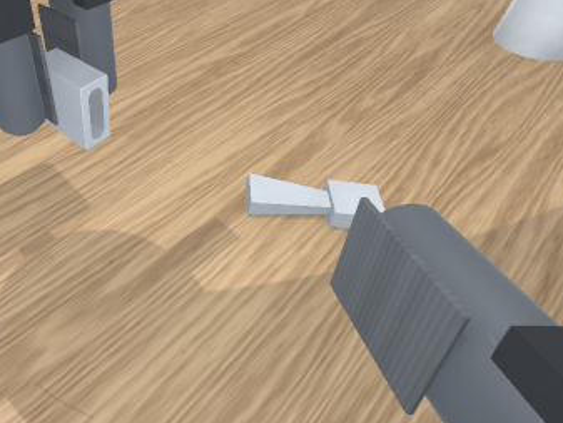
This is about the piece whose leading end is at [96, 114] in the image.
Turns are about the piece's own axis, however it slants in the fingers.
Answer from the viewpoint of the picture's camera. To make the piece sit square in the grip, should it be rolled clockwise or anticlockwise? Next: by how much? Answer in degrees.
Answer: 0.2° anticlockwise
